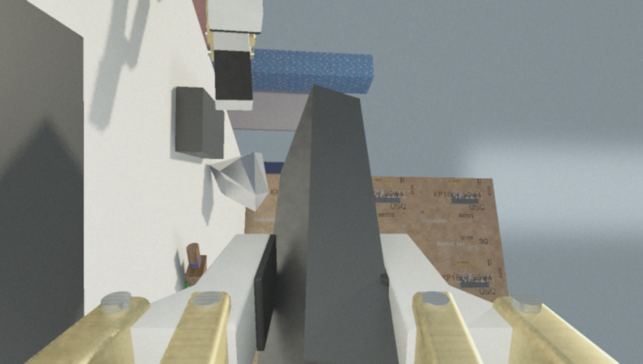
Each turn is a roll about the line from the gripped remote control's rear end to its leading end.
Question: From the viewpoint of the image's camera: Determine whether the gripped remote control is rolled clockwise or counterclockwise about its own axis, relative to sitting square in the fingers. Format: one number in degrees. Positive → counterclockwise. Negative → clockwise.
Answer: -19
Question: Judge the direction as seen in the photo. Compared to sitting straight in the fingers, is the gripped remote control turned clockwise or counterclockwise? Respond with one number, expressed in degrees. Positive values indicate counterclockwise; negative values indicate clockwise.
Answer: -19
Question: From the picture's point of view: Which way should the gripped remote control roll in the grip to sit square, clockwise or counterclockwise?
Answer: Counterclockwise
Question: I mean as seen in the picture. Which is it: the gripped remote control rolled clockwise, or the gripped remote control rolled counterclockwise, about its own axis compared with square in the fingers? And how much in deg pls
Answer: Clockwise, 19 deg
